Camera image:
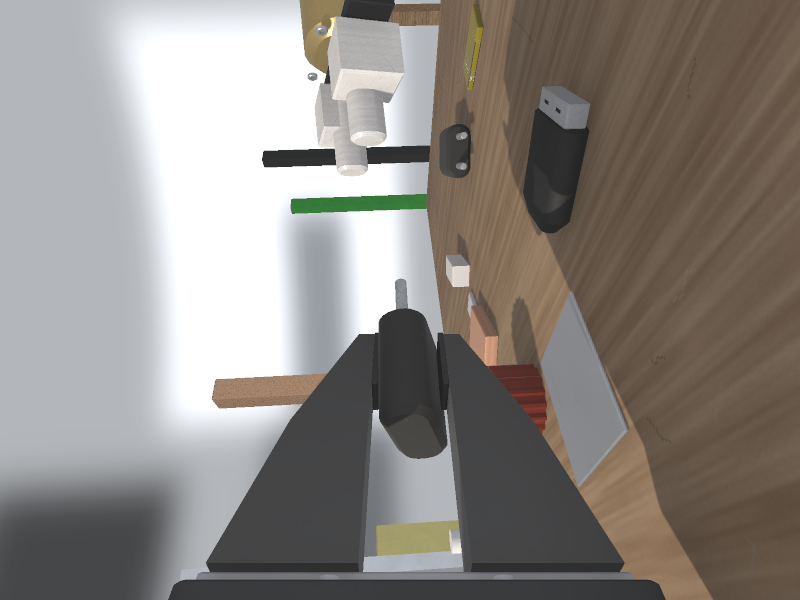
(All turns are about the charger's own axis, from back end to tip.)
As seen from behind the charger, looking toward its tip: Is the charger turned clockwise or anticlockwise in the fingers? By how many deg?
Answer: 15 degrees anticlockwise
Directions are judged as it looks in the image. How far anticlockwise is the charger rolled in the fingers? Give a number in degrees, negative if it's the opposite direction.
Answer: 15
